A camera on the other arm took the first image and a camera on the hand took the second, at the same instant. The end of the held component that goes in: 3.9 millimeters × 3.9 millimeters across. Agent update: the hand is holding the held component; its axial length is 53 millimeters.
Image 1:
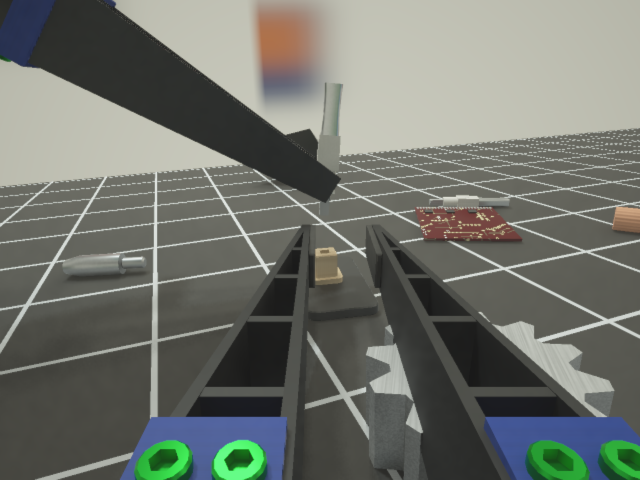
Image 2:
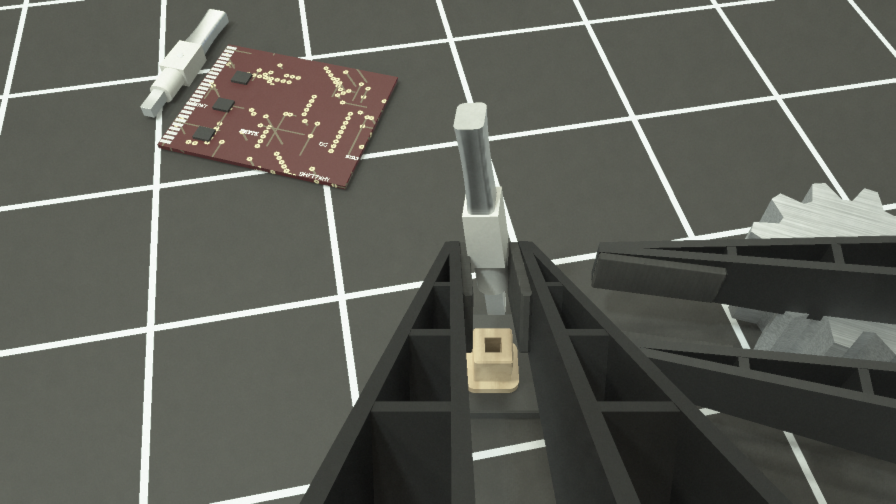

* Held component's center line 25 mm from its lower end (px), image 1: [328, 154]
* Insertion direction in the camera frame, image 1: [0.04, 0.95, 0.32]
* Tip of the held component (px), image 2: [497, 308]
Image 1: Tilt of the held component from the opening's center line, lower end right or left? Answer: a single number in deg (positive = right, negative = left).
-6
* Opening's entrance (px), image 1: [324, 251]
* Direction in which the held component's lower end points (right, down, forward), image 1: [-0.07, 0.98, 0.17]
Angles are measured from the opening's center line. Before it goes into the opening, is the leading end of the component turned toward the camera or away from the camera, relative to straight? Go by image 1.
toward
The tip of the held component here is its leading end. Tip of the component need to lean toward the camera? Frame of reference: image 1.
No
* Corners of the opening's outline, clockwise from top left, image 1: [319, 250], [328, 249], [330, 252], [320, 253]
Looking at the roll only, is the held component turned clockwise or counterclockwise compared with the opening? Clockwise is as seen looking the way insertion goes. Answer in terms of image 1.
Clockwise
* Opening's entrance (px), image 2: [493, 344]
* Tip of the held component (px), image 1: [323, 214]
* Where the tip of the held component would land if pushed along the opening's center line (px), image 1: [324, 251]
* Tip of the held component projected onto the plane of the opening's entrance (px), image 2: [493, 344]
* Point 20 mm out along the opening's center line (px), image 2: [497, 300]
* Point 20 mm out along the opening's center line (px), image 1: [323, 206]
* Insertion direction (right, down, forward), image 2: [0.00, 0.59, 0.81]
